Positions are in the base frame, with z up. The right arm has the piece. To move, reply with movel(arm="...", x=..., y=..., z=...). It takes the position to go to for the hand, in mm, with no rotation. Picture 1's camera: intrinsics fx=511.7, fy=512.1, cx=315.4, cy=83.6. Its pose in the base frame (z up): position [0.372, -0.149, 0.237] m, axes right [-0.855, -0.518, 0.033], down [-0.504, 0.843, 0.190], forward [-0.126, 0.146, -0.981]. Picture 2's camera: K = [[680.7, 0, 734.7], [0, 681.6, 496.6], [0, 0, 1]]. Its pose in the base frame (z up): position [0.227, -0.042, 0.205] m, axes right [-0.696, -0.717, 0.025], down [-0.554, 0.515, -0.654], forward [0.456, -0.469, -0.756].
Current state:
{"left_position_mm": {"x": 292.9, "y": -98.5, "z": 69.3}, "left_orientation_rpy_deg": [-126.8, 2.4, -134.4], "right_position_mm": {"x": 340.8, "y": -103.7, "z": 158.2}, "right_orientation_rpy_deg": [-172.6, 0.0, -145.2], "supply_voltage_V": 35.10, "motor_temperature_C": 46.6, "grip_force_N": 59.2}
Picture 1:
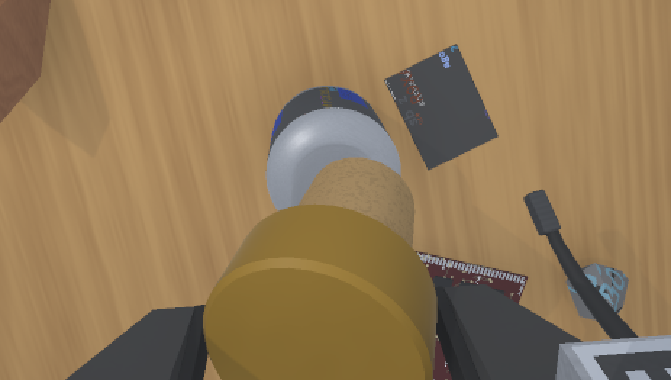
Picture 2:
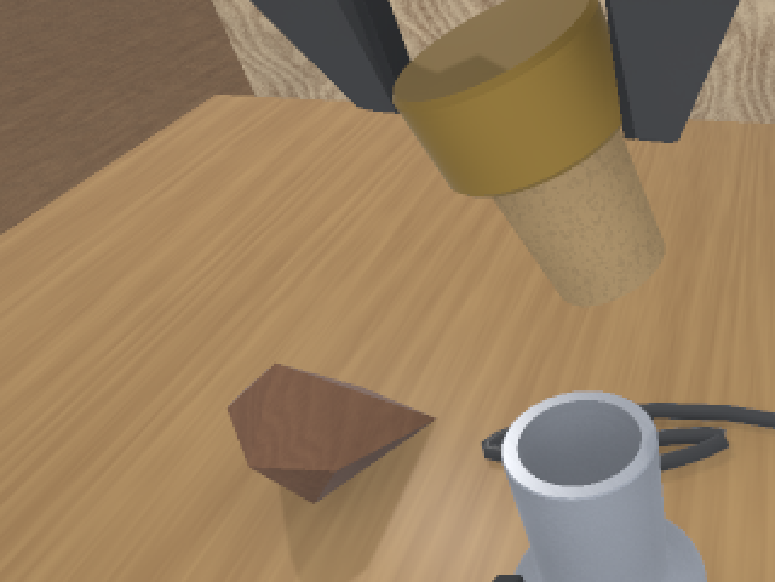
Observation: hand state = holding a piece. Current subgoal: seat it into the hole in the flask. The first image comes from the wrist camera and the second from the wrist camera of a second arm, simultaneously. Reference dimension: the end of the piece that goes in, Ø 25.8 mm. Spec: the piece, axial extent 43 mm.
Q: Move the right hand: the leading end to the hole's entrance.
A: movel(arm="right", x=328.6, y=-82.5, z=131.2)
